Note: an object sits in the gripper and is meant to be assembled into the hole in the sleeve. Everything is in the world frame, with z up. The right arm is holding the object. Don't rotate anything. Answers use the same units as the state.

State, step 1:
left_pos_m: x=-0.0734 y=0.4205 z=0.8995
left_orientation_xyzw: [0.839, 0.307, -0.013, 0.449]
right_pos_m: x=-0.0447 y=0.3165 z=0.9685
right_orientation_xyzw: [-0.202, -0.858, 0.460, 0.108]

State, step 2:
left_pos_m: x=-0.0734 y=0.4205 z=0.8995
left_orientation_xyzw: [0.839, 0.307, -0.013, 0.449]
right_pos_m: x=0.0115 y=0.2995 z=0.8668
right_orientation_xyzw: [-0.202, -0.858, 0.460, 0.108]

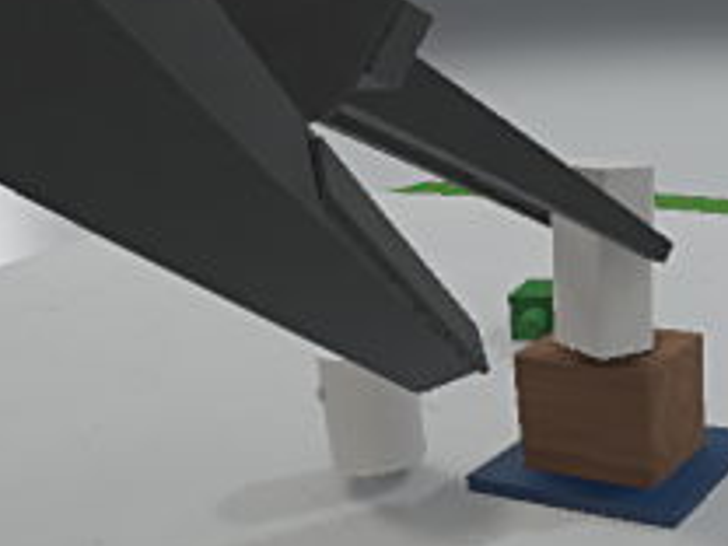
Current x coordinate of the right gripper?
0.0115 m

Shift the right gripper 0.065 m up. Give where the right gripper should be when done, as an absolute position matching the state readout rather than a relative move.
x=0.0115 y=0.2995 z=0.9318

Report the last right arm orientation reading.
[-0.202, -0.858, 0.460, 0.108]
